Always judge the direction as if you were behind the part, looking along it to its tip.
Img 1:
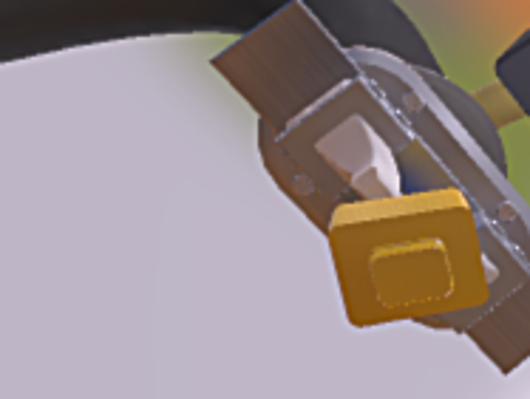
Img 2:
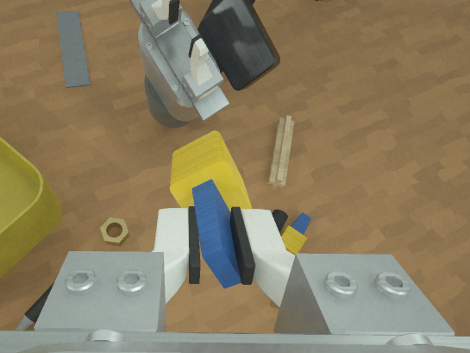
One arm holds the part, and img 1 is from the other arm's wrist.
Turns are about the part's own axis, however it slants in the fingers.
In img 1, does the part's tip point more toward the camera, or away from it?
Toward
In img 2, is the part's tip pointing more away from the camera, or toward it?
Away
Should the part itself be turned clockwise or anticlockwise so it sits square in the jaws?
Clockwise
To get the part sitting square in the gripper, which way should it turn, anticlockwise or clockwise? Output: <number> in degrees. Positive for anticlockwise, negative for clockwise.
-30
